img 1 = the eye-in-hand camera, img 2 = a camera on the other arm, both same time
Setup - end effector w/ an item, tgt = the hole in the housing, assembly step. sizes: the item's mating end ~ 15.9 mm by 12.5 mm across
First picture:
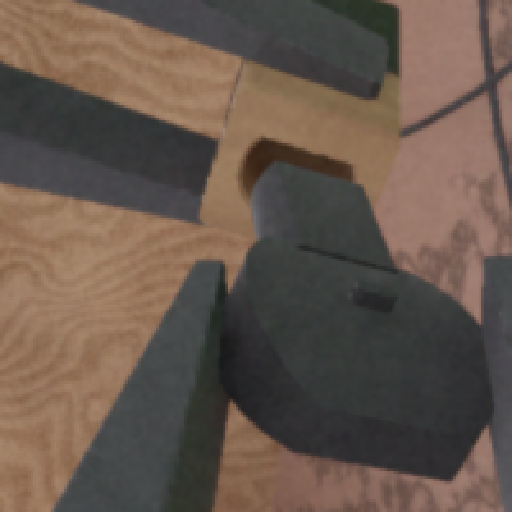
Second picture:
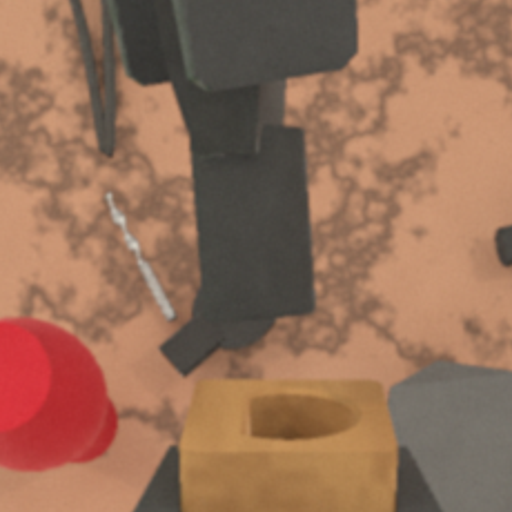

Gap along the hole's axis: 11.8 mm
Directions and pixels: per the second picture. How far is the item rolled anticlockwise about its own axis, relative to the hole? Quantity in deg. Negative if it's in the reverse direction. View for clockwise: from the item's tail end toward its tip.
-4.8
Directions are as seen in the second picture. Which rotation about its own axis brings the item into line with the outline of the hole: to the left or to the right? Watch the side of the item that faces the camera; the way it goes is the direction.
Right
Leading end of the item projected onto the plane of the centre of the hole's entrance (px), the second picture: x=251, y=409
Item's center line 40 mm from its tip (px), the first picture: x=366, y=386
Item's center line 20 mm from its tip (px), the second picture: x=237, y=145
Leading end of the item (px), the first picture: x=306, y=198
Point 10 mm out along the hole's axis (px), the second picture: x=289, y=333
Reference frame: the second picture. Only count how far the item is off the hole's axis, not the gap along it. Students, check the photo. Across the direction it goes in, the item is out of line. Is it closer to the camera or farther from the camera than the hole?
Farther
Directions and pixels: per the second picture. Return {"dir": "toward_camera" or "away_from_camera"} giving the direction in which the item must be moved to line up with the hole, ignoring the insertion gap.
{"dir": "toward_camera"}
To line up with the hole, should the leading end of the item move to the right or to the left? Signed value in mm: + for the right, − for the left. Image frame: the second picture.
4.6
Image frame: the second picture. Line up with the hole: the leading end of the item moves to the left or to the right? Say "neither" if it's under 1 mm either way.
Right
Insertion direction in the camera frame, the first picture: [0.05, -0.51, 0.86]
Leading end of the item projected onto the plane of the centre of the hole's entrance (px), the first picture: x=312, y=156
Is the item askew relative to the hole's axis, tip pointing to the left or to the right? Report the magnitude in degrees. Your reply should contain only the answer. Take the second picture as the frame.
Right, 4.1°
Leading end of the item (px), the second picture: x=250, y=317
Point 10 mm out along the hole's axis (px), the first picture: x=292, y=216
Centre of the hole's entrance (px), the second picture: x=288, y=412
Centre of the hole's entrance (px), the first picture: x=297, y=180
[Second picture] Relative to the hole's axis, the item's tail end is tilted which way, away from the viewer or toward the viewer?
Away
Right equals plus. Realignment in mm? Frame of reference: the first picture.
-1.6 mm
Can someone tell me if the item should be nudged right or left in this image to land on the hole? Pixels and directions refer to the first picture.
It should be nudged left.
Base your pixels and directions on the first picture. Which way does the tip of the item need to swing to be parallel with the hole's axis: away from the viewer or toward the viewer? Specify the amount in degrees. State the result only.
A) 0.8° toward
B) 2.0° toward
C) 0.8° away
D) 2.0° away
B
